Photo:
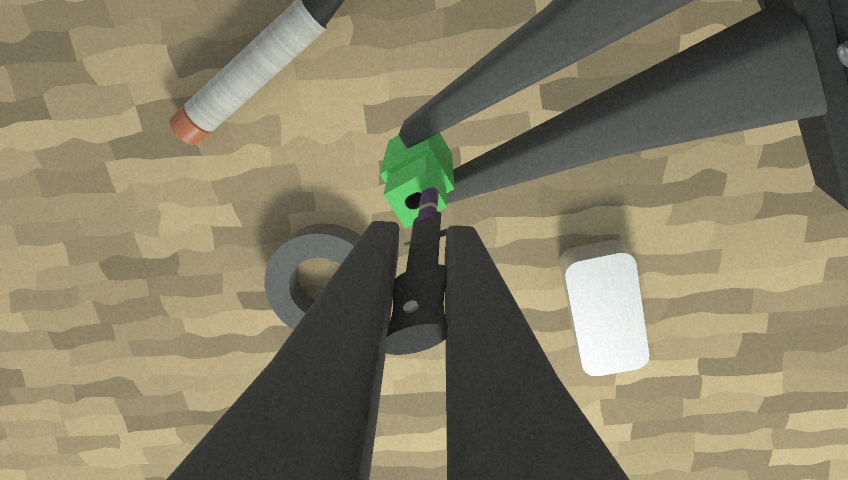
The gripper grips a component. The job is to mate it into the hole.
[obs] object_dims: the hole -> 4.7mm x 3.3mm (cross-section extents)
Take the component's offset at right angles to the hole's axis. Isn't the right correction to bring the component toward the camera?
No
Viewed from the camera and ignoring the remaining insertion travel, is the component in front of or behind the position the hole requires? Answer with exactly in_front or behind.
in_front
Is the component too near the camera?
Yes
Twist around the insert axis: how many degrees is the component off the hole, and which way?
7°, clockwise
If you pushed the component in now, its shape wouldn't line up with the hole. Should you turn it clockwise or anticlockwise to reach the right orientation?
Turn it anticlockwise.
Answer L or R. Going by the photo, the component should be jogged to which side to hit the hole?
L
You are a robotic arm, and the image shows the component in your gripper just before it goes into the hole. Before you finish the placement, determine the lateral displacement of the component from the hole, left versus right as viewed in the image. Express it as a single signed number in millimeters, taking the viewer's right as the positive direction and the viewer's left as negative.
+3.2 mm
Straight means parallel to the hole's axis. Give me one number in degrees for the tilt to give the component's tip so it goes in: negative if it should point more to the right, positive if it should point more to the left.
+2°
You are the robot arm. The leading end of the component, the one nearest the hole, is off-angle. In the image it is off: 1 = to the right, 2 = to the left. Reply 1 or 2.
1
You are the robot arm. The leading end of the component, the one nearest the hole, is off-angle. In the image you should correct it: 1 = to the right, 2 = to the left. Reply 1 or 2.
2
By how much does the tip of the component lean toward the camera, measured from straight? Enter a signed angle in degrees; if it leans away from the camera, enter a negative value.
4°
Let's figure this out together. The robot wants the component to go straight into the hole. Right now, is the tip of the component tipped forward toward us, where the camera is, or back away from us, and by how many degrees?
Forward toward us, 4 degrees.
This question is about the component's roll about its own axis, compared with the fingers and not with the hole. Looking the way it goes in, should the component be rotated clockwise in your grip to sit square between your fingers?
Yes
